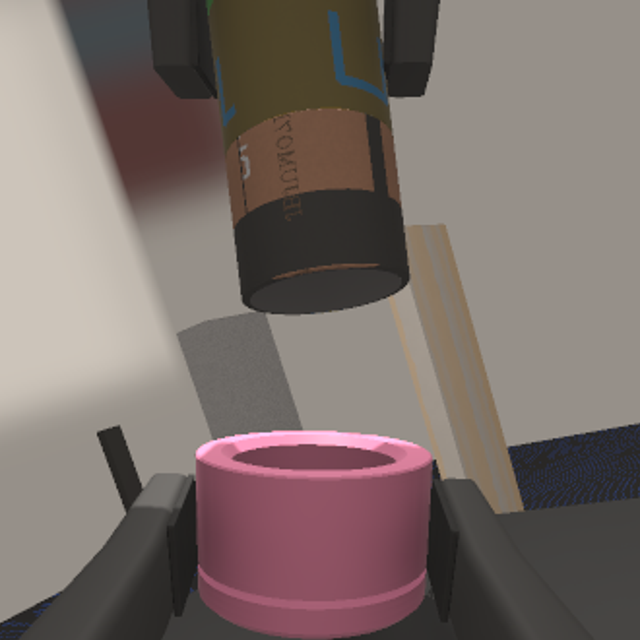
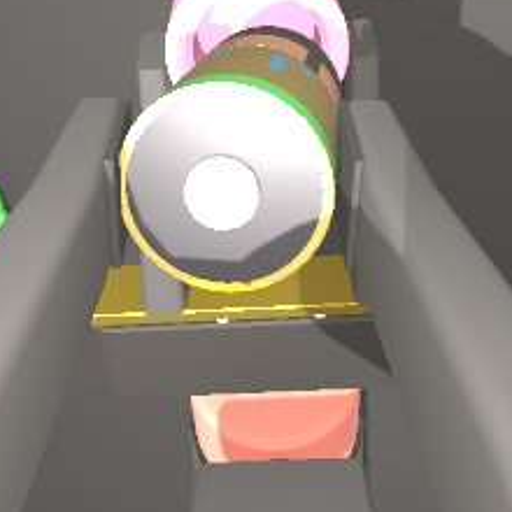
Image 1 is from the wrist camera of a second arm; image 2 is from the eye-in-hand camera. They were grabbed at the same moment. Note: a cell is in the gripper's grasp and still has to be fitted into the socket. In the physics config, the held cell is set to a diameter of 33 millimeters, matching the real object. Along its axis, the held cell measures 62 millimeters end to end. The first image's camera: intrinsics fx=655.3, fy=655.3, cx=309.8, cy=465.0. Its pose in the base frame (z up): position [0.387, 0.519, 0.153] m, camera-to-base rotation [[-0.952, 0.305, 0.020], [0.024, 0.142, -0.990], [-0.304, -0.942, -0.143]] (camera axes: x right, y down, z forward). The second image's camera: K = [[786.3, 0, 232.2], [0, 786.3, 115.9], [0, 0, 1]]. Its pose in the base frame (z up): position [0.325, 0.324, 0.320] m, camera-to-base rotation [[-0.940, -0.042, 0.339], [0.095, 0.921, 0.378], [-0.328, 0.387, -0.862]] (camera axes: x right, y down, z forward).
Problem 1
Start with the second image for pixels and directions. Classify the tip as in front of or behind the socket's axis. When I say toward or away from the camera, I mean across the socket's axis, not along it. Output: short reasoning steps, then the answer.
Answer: The second image: tip at (268, 99), socket at (257, 53)
The first image: tip at (325, 293), socket at (314, 450)
Let g be the gap along the axis, d the offset away from the second image's camera, and s the offset to the right in the second image
s ≈ 1.8 mm
In the second image it looks 10.3 mm out along the axis: 0.38 g + 0.93 d - 0.01 s = 10.3
In the first image it looks 30.6 mm out along the axis: 0.98 g - 0.19 d = 30.6
Solving: g = 30.9 mm, d = -1.5 mm
=> In front
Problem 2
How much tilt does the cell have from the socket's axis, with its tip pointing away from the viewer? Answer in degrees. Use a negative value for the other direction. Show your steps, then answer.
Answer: If it were straight, the cell would be seen about 26° from end-on
It's seen about 14° from end-on
Its tail end leans 26 - 14 = 12° toward the viewer, so its tip points away from the viewer
=> 12
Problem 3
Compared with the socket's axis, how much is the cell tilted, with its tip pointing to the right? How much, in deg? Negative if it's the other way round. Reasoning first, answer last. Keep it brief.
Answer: Tip at (268, 99)
50 mm back along its center line: (233, 168)
If it were straight, that would be at (278, 228)
The difference has a component of 40.1 px to the left
At about 6.11 px/mm, that's 40.1 / 6.11 = 6.6 mm
Its tail end leans asin(6.6 / 50) = 8° that way, so its tip points to the right
=> 8
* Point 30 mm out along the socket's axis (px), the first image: (316, 298)
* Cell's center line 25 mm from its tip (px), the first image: (310, 167)
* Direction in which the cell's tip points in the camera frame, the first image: [0.12, 0.99, -0.01]
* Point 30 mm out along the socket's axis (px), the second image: (260, 103)
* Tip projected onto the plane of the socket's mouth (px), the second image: (263, 47)
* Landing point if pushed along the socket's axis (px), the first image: (322, 448)
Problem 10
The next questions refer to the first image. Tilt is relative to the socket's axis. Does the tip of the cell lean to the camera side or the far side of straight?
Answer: It leans to the camera side, by 13°.
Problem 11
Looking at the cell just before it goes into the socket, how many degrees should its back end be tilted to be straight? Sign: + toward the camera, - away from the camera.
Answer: +13°
